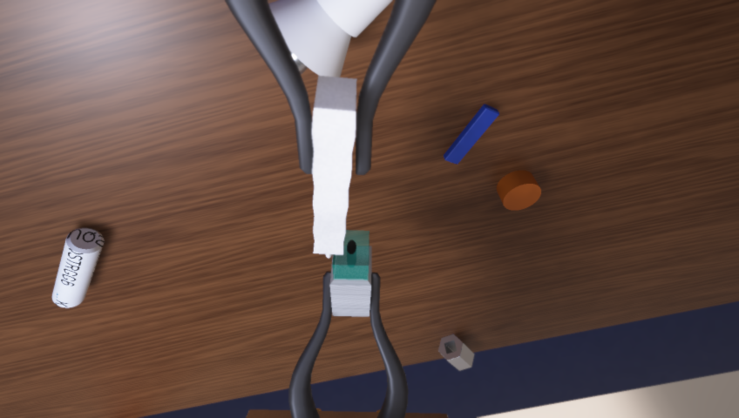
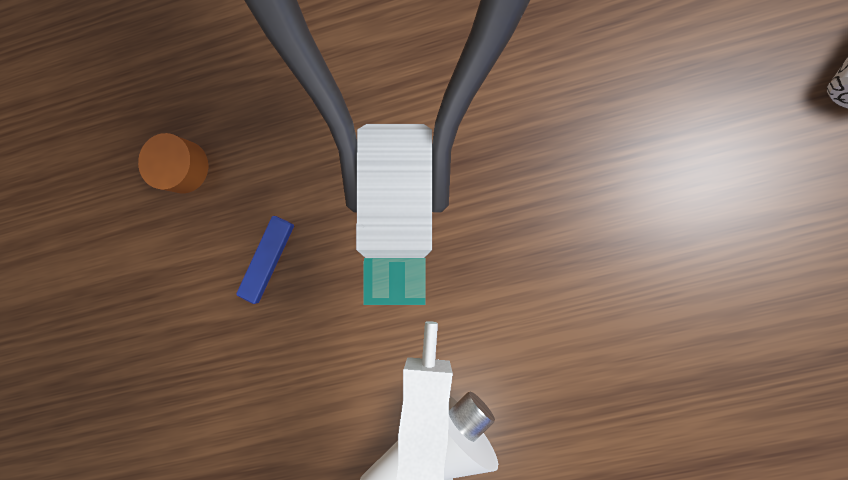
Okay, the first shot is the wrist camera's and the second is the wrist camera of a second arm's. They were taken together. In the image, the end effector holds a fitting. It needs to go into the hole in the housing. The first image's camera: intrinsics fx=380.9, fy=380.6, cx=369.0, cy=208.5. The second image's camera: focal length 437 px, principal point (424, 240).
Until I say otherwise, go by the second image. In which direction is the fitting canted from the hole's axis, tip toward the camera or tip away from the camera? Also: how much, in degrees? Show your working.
Tip at (431, 322)
30 mm back along its center line: (422, 450)
If it were straight, that would be at (431, 448)
The difference has a component of 2.3 px toward the camera
At about 1.81 px/mm, that's 2.3 / 1.81 = 1.3 mm
Its back end leans asin(1.3 / 30) = 2° that way, so its tip points away from the camera
So: Away, 2°

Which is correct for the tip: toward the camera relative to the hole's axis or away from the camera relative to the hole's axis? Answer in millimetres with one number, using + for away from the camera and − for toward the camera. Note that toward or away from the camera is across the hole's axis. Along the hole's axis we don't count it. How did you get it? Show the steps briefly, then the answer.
The second image: tip at (431, 322), hole at (396, 301)
The first image: tip at (329, 251), hole at (351, 247)
Let g be the gap along the axis, d the offset away from the second image's camera, and s the offset to the right in the second image
s ≈ 8.7 mm
In the second image it looks 5.3 mm out along the axis: 1.0 g - 0.09 d = 5.3
In the first image it looks -1.6 mm out along the axis: 0.59 g + 0.8 d + 0.06 s = -1.6
Solving: g = 4.7 mm, d = -6.2 mm
So: -6.2

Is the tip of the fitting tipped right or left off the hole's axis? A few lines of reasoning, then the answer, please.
Tip at (431, 322)
30 mm back along its center line: (422, 450)
If it were straight, that would be at (431, 448)
The difference has a component of 9.5 px left
At about 4.18 px/mm, that's 9.5 / 4.18 = 2.3 mm
Its back end leans asin(2.3 / 30) = 4° that way, so its tip points right
So: Right
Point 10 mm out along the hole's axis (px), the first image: (351, 232)
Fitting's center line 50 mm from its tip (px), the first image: (333, 160)
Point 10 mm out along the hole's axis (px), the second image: (396, 340)
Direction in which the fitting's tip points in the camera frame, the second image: [0.08, -0.99, 0.09]
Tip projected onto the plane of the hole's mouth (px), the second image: (431, 303)
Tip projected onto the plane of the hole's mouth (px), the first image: (329, 258)
